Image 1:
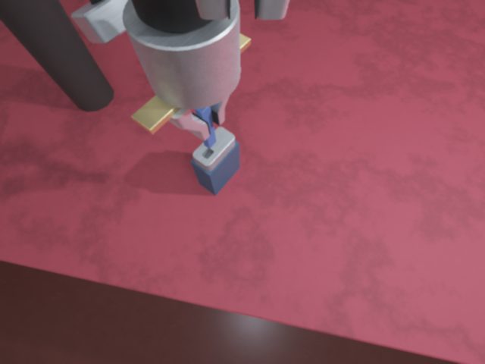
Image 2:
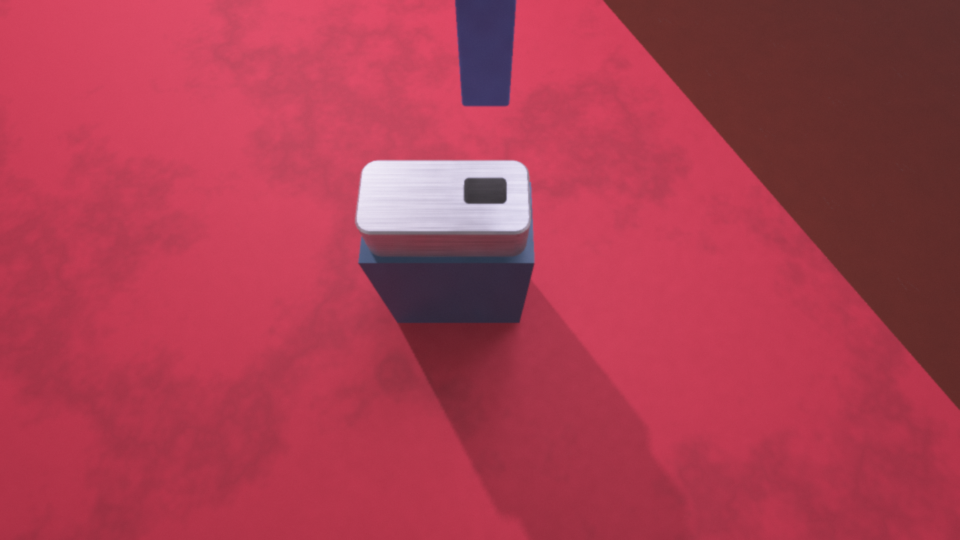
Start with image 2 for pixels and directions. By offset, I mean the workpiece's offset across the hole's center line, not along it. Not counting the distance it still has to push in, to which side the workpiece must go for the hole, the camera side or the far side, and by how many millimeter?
To the camera side, 9.1 mm.
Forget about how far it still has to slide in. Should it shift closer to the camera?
Yes
